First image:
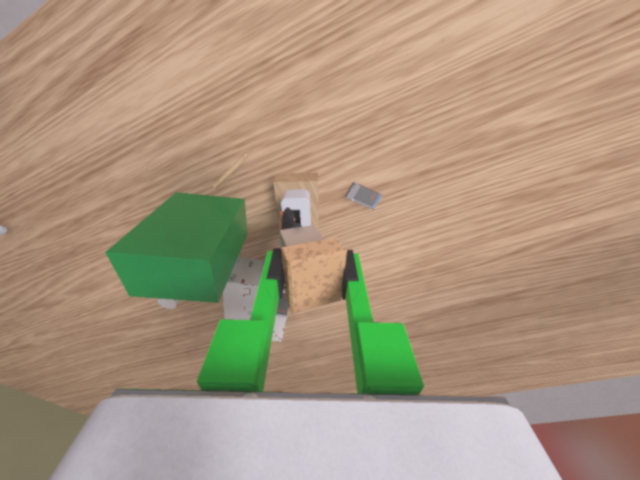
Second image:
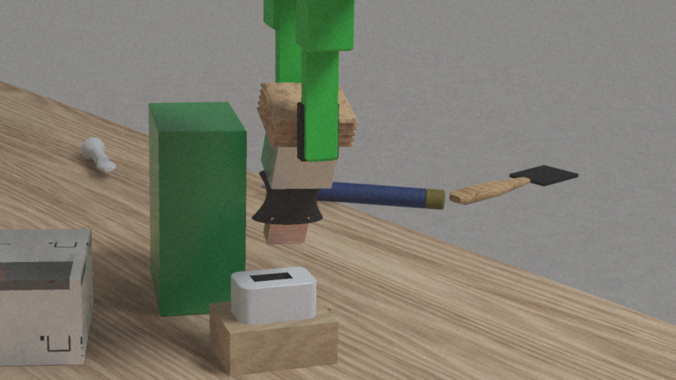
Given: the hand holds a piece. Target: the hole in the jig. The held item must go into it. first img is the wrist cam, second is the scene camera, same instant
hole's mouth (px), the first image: (295, 219)
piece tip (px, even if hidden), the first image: (284, 220)
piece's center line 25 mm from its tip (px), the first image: (293, 237)
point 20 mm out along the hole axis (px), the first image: (293, 232)
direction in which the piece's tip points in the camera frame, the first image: [-0.33, -0.52, 0.78]
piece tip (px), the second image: (283, 238)
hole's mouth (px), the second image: (271, 277)
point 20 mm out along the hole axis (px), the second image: (271, 234)
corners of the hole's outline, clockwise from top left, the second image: (249, 275), (287, 272), (293, 278), (254, 282)
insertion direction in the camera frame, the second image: [-0.03, 0.96, 0.28]
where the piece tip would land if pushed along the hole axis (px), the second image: (283, 270)
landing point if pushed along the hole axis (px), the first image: (286, 211)

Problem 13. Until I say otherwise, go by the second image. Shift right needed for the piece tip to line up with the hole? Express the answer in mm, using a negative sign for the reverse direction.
-5

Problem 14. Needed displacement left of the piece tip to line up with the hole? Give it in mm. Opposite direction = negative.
+5

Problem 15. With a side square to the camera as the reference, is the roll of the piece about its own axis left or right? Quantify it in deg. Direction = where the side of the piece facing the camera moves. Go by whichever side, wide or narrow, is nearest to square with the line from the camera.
right, 19°

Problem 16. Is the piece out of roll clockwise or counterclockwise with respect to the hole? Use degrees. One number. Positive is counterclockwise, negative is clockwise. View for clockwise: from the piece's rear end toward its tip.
-3

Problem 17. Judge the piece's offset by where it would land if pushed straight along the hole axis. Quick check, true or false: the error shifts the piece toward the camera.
False

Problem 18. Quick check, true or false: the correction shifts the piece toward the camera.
True

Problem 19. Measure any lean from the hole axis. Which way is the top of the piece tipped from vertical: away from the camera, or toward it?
toward

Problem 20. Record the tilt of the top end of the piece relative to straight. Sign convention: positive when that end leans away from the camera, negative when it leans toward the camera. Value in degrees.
-19°
